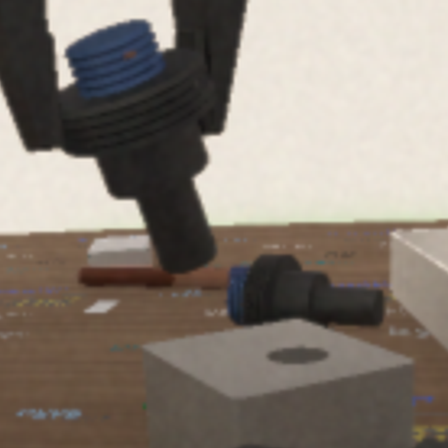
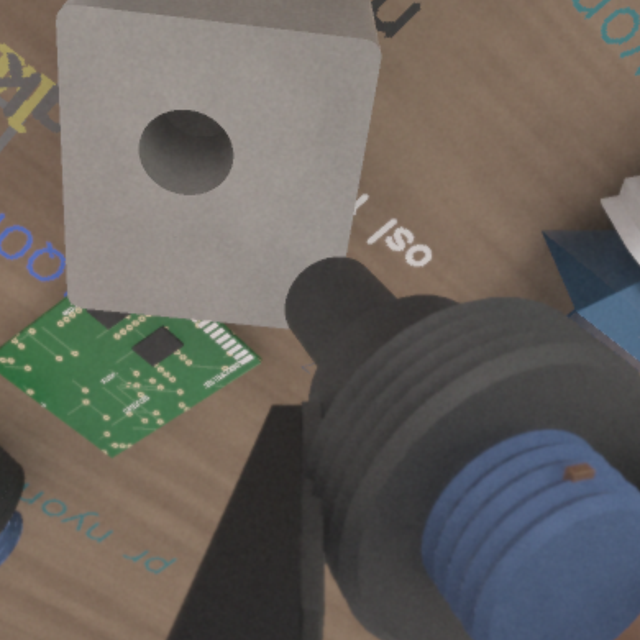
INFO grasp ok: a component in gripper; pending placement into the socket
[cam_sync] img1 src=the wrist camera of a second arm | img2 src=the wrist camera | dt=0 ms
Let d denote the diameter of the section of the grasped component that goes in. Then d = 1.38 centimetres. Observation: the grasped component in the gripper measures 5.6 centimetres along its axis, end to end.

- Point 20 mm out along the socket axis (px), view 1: (294, 273)
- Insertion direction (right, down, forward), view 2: [0.01, -0.55, 0.83]
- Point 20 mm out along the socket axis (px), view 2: (168, 217)
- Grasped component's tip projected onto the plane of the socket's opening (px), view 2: (325, 208)
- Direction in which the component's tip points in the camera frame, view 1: [0.33, 0.81, 0.48]
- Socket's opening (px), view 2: (186, 153)
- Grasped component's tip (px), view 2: (328, 299)
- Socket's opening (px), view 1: (297, 355)
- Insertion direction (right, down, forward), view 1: [0.07, 0.97, 0.23]

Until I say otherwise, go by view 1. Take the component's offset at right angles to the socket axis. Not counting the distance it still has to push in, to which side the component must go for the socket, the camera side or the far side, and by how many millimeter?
To the far side, 4.2 mm.

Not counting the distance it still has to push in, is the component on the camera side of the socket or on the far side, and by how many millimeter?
On the camera side, 4.2 mm.
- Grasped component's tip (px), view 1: (189, 259)

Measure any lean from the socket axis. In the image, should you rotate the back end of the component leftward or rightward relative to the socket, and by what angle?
Rightward, 13.7°

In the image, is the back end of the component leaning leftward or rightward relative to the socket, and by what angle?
Leftward, 13.7°
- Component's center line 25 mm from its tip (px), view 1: (154, 163)

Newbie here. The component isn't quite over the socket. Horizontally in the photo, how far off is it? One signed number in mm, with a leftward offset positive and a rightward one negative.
+24.3 mm

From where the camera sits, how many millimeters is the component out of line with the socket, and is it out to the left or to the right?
24.3 mm, to the left
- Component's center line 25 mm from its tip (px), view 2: (411, 396)

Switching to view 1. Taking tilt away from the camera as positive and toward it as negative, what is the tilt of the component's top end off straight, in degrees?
-18.1°

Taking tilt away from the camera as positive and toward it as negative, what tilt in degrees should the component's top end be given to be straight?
+18.1°
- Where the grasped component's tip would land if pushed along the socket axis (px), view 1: (196, 364)
